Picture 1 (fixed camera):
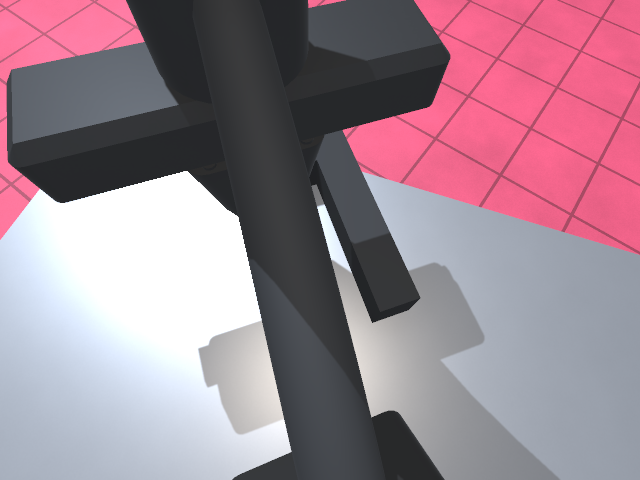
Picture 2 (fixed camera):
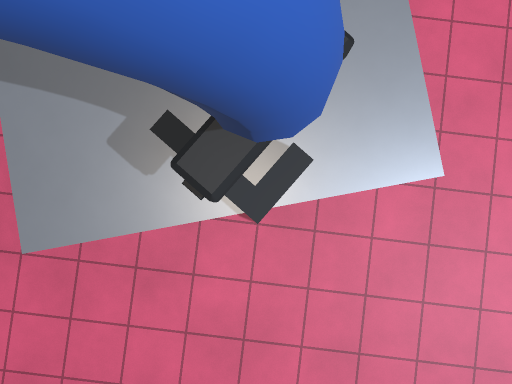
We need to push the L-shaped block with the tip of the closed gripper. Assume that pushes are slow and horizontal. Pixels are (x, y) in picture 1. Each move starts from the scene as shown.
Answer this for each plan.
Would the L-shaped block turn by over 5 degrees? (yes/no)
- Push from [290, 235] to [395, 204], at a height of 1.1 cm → yes
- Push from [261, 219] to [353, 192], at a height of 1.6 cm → no
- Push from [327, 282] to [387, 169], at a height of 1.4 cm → yes
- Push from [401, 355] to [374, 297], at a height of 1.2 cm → no
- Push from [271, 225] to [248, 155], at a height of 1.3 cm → yes
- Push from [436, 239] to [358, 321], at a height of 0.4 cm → yes
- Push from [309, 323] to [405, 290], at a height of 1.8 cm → yes
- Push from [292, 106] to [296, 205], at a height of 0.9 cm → yes
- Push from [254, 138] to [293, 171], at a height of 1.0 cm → no
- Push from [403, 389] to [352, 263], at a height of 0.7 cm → no
